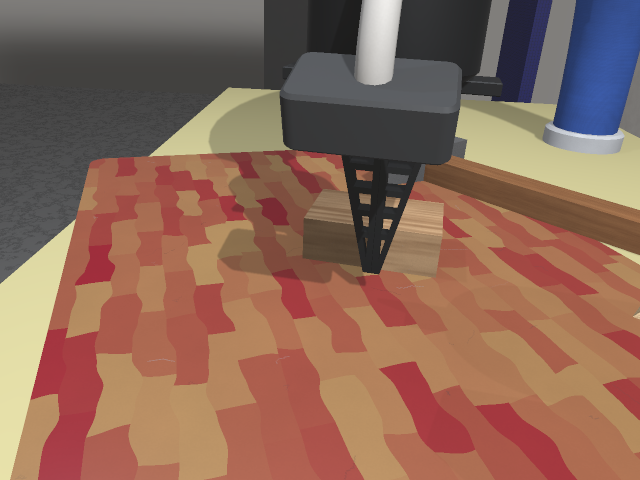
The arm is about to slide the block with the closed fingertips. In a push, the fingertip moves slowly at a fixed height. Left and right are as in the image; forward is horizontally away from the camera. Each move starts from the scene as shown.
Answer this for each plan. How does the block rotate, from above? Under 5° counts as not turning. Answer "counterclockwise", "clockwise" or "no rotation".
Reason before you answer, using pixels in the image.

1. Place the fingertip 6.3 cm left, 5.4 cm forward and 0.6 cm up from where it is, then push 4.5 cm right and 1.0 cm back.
Center of mass: [375, 229]
Path: [269, 220] to [338, 229]
Looking along the push, its line passes 2.5 cm right of the center of mass.
Pushing on the right turns it counterclockwise.
Answer: counterclockwise

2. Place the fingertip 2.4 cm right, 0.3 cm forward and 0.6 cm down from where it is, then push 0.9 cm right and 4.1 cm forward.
Center of mass: [375, 229]
Path: [410, 278] to [415, 248]
Looking along the push, its line passes 2.8 cm right of the center of mass.
Pushing on the right turns it counterclockwise.
Answer: counterclockwise

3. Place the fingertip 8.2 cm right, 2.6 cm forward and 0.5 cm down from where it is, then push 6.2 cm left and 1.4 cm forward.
Center of mass: [375, 229]
Path: [498, 263] to [396, 249]
Looking along the push, its line passes 2.0 cm left of the center of mass.
Pushing on the left turns it clockwise.
Answer: clockwise

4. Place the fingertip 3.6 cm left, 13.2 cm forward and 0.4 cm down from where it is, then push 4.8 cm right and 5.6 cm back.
Center of mass: [375, 229]
Path: [311, 193] to [378, 224]
Looking along the push, its line passes 1.1 cm left of the center of mass.
The fingertip meets that side 54° from head-on, so it slides along it, and the force ends up near the center of mass.
Answer: no rotation

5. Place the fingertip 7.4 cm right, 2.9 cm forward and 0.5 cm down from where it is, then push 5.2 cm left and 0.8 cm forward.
Center of mass: [375, 229]
Path: [483, 259] to [399, 251]
Looking along the push, its line passes 2.5 cm left of the center of mass.
Pushing on the left turns it clockwise.
Answer: clockwise
